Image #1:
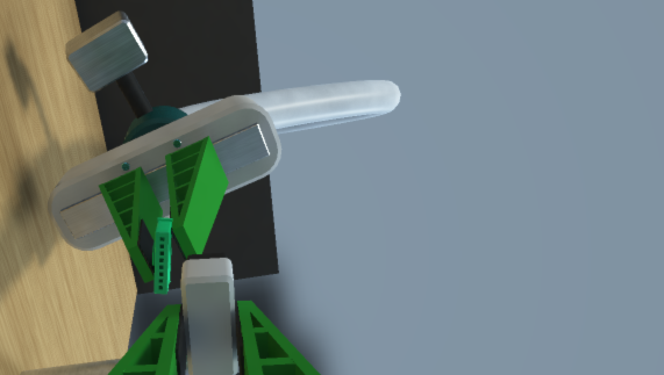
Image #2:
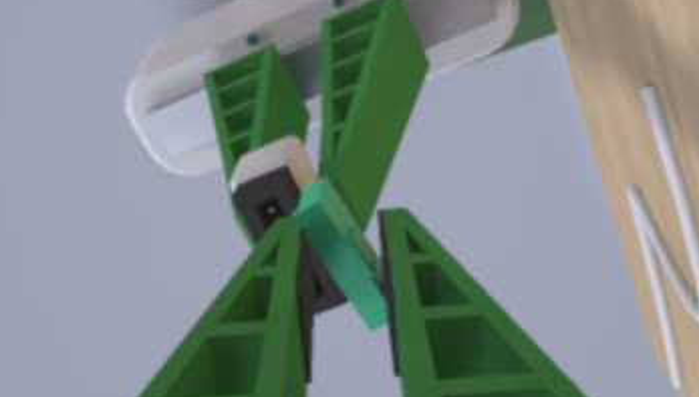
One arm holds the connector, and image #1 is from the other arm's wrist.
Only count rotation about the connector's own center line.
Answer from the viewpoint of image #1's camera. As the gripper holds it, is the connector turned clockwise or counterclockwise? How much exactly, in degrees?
Clockwise, 27°

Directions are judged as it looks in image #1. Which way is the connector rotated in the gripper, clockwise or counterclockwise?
Clockwise

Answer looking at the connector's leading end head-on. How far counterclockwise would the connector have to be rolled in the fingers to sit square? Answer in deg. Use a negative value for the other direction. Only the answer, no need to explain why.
27

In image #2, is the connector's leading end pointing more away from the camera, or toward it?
Away

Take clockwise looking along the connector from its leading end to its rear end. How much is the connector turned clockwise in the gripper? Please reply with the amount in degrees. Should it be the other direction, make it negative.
27
